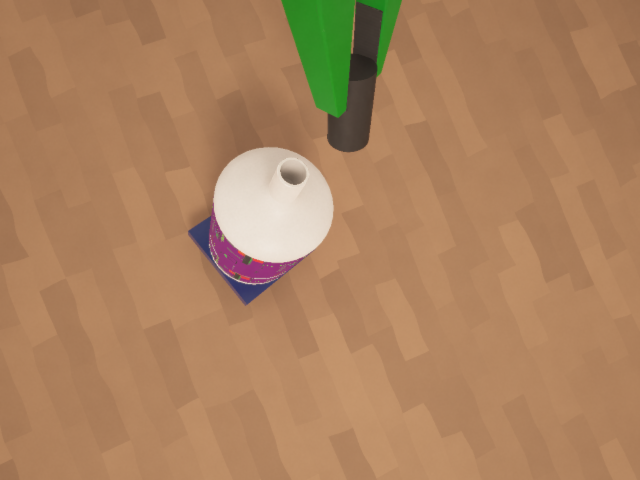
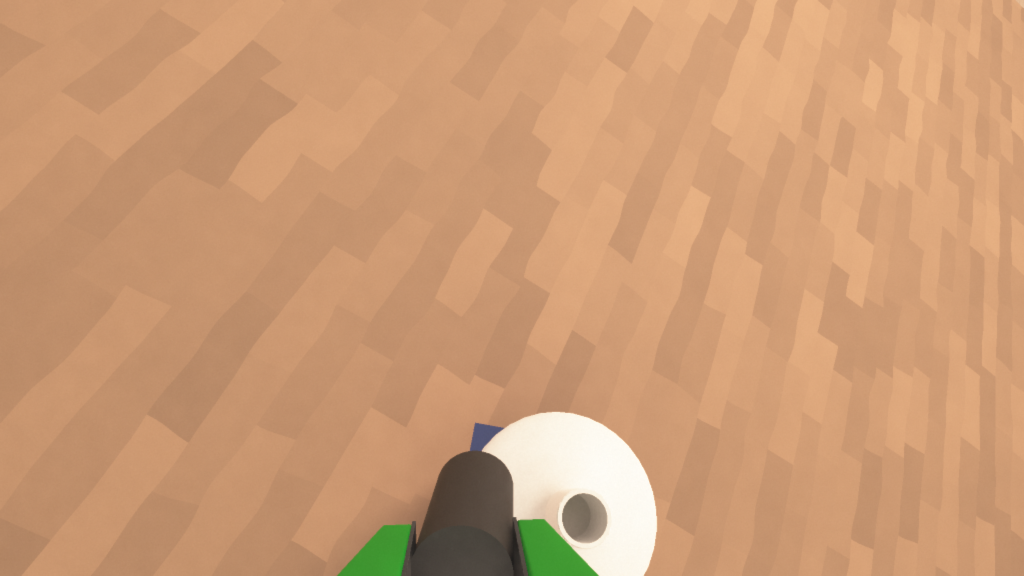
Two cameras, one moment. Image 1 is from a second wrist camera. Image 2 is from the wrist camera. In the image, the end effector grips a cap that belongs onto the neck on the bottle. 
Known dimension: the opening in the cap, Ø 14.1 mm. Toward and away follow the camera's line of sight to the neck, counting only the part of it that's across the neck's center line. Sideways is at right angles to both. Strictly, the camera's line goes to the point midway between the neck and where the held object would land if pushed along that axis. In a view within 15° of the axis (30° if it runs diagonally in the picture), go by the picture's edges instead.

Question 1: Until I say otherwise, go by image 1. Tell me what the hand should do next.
Tilt the cap's back end 25° right and 10° toward the camera, pivoting on its leading end. Move the cap 11 mm left and 24 mm toward the camera. Then guide it straight on.
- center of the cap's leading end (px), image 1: (348, 138)
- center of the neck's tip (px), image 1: (293, 172)
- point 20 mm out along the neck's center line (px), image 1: (307, 148)
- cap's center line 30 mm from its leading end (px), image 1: (352, 69)
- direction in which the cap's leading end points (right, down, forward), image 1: [0.00, 0.59, 0.81]
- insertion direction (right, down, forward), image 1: [-0.31, 0.27, 0.91]
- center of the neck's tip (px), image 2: (584, 517)
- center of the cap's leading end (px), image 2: (475, 487)
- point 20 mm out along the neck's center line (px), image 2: (606, 522)
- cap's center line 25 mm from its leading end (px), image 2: (464, 553)
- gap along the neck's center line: 6 mm
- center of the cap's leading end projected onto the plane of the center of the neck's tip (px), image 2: (474, 487)
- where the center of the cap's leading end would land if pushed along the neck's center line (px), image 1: (343, 145)
